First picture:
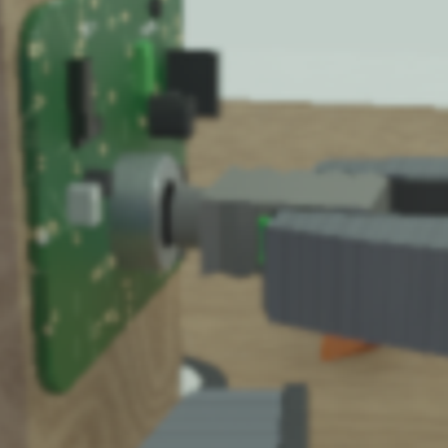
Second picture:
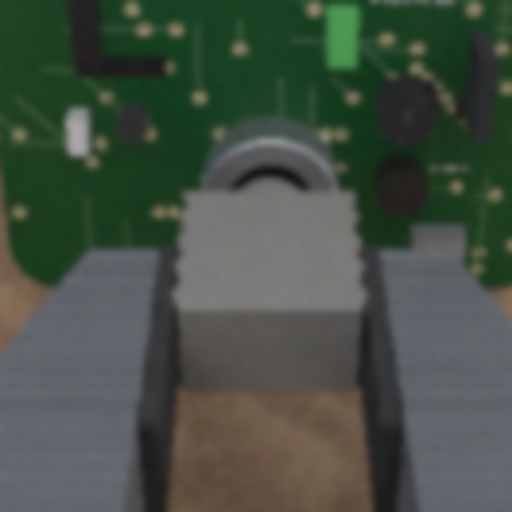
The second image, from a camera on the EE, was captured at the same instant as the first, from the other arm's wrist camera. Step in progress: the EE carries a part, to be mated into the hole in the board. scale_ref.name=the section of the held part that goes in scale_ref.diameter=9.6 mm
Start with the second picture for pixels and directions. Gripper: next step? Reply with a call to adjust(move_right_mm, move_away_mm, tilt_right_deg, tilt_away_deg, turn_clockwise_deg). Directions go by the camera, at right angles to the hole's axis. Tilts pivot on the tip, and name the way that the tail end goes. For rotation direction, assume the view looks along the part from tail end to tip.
adjust(0.2, -0.3, 0, 0, 0)
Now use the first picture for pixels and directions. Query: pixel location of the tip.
(178, 217)
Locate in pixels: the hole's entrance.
(169, 214)
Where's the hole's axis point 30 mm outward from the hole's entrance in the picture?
(368, 225)
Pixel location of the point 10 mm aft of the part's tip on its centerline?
(244, 221)
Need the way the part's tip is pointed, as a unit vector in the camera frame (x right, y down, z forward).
[-0.99, -0.07, 0.12]
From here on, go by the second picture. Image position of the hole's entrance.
(270, 201)
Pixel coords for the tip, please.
(268, 210)
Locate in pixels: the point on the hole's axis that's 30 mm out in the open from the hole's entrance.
(271, 341)
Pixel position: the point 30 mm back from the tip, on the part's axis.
(269, 352)
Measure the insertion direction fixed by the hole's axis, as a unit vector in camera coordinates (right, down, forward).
[0.00, -0.56, 0.83]
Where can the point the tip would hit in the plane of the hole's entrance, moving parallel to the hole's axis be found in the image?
(268, 204)
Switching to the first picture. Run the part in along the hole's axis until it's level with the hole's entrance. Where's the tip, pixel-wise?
(168, 216)
